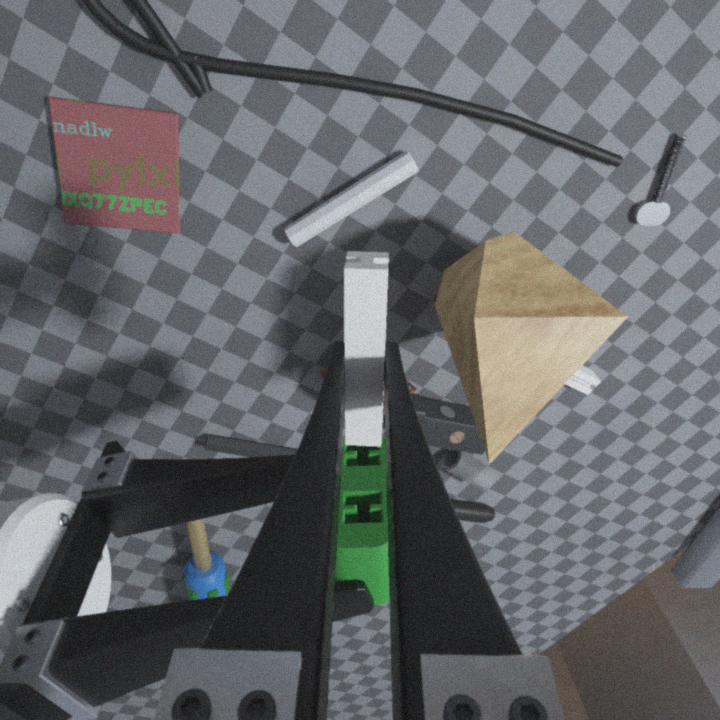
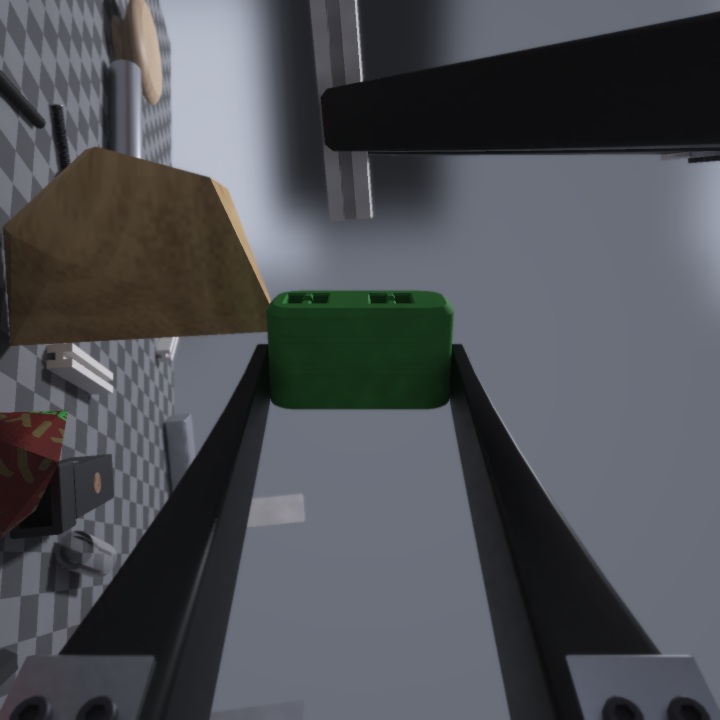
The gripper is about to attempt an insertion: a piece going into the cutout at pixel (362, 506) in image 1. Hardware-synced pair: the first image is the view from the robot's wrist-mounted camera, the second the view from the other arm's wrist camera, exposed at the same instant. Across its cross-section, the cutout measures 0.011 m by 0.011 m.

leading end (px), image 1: (364, 433)
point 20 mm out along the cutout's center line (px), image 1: (359, 462)
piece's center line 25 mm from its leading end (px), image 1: (365, 364)
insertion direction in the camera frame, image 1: [0.05, 0.79, 0.61]
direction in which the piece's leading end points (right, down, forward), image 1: [-0.01, 0.84, 0.55]
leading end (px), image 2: (352, 218)
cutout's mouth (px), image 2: (390, 298)
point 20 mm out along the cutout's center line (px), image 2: (391, 222)
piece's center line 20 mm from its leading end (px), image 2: (345, 137)
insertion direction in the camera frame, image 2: [0.00, 0.94, 0.34]
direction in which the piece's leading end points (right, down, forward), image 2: [0.08, 0.96, 0.28]
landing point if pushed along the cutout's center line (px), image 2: (352, 296)
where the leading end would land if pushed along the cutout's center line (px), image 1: (367, 480)
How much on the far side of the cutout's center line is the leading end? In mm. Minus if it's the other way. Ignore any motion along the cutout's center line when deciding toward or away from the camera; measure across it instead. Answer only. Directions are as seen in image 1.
10.3
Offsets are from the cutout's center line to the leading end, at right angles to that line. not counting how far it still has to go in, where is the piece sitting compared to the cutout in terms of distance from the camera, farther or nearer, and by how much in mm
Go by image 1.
farther, 10.3 mm
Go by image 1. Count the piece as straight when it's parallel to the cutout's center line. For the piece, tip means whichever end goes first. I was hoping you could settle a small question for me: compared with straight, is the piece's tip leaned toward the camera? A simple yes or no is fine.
Yes
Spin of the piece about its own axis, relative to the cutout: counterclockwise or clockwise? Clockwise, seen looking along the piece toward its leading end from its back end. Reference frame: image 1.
clockwise
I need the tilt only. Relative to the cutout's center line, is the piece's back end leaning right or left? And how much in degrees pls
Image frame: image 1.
3.8° right
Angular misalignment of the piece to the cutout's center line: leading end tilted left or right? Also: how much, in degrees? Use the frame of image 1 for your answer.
3.8° left
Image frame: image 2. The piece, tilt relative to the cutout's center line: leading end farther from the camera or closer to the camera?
closer
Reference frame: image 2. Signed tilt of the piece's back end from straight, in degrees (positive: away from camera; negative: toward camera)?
+3.5°
